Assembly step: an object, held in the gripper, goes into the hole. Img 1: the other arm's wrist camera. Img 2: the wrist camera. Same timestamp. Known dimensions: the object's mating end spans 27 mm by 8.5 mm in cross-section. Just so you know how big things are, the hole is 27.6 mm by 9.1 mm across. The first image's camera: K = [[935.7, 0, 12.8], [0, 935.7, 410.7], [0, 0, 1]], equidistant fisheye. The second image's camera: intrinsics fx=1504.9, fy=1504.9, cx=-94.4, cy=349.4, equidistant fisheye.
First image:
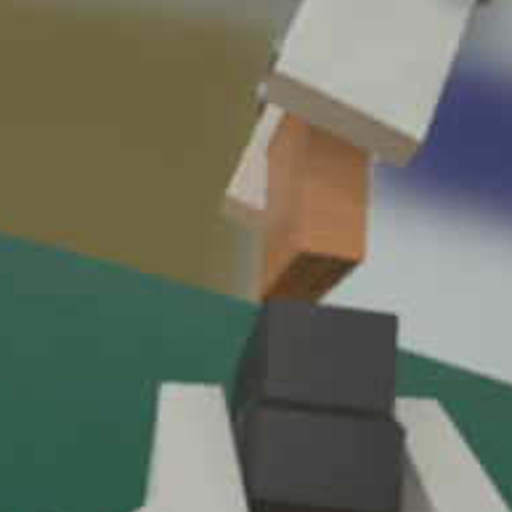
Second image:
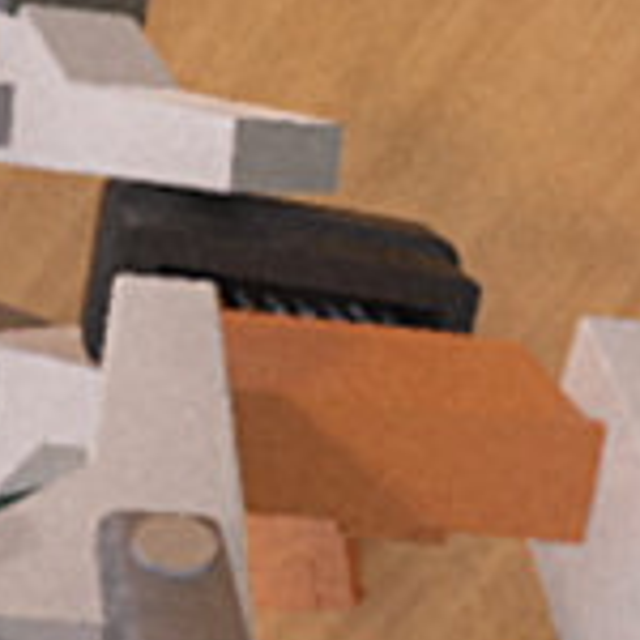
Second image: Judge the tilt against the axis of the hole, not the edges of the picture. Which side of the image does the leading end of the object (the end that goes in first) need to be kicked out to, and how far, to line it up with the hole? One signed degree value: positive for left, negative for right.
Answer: 5°
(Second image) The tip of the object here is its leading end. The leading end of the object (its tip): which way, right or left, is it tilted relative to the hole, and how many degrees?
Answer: Right, 5°
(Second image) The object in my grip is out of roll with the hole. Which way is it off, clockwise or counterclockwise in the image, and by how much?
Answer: Counterclockwise, by 4°.
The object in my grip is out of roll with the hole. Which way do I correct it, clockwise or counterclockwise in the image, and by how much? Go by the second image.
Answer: Clockwise, by 4°.
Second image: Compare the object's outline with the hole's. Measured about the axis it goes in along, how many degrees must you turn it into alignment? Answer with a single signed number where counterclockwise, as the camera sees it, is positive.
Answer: -4 degrees
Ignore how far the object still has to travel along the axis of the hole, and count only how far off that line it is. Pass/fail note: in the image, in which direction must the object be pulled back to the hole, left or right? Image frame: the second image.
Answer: Left
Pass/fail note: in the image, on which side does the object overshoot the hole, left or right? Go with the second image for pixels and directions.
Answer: Right
